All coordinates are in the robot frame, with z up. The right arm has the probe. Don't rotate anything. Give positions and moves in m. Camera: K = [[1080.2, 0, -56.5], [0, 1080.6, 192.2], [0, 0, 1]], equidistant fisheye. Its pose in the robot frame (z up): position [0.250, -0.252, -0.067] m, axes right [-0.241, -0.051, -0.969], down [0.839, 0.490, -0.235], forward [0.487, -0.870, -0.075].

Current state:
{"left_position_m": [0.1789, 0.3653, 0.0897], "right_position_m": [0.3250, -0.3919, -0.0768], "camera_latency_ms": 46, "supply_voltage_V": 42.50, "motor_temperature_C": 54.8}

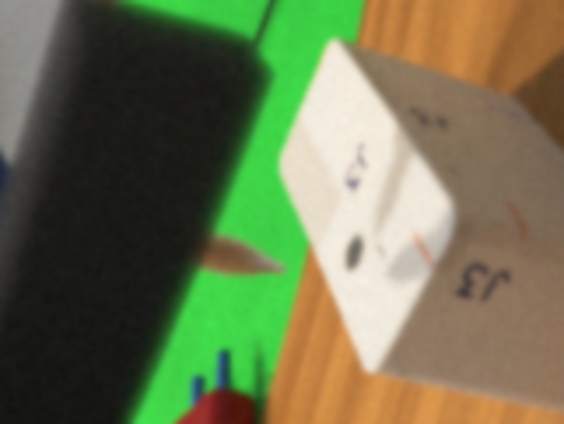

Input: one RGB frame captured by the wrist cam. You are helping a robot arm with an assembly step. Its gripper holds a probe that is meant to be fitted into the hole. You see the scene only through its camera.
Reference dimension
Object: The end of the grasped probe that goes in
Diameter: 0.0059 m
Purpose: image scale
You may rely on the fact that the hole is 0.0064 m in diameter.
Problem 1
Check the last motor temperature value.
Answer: 54.8 C

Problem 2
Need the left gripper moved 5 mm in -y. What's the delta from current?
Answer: [0.0000, -0.0050, 0.0000]
